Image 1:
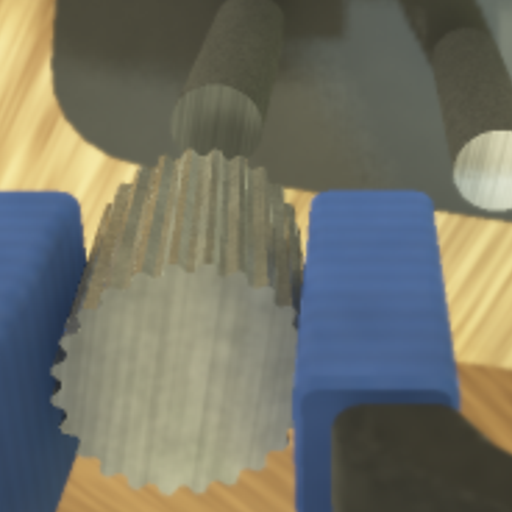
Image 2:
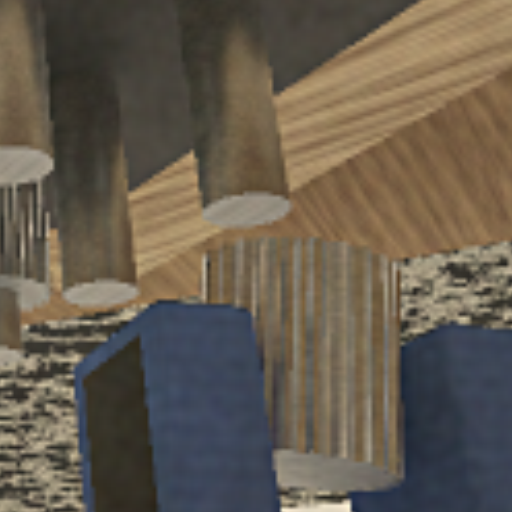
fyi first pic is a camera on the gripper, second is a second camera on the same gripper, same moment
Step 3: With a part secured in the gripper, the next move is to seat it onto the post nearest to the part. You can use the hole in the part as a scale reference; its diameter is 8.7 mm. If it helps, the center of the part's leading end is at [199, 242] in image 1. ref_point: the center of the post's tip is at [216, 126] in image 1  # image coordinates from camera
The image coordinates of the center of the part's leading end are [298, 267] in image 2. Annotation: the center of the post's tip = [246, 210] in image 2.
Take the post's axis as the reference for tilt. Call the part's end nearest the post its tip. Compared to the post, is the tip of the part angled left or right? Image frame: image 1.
Left.
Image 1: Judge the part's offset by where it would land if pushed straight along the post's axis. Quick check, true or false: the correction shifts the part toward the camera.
True
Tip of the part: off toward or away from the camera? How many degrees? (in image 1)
Away, 7°
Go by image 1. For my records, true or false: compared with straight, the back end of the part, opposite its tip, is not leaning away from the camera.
True
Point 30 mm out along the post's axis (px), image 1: [136, 368]
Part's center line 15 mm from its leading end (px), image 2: [295, 436]
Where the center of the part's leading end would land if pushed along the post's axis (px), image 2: [285, 184]
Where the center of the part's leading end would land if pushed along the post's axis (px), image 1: [215, 190]
